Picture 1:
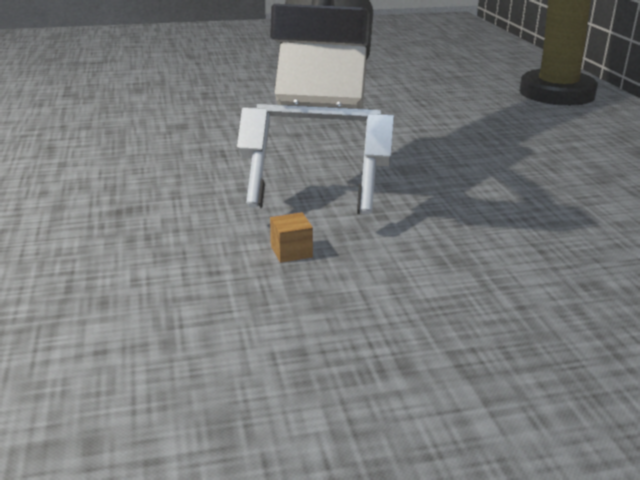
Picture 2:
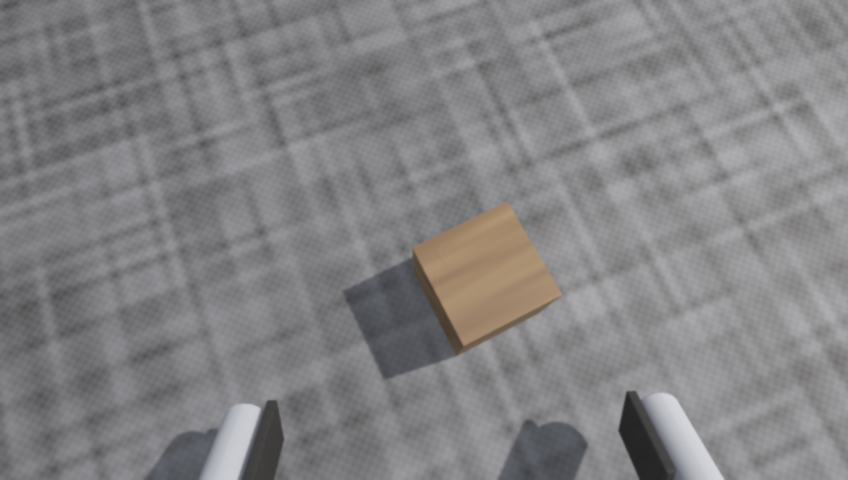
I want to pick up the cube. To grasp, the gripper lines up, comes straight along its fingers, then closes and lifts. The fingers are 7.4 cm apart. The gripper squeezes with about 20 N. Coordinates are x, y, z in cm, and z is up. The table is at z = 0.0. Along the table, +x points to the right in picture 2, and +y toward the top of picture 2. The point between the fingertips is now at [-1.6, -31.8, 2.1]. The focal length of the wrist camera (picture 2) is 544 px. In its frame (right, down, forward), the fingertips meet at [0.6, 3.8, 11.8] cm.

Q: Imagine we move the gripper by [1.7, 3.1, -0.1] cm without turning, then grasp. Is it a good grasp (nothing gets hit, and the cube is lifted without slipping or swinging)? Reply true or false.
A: true

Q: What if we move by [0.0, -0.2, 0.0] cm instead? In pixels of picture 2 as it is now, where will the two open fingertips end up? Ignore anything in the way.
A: [280, 429] and [622, 420]

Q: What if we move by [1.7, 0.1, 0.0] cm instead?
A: [362, 412] and [699, 403]

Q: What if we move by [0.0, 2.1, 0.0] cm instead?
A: [288, 322] and [611, 314]
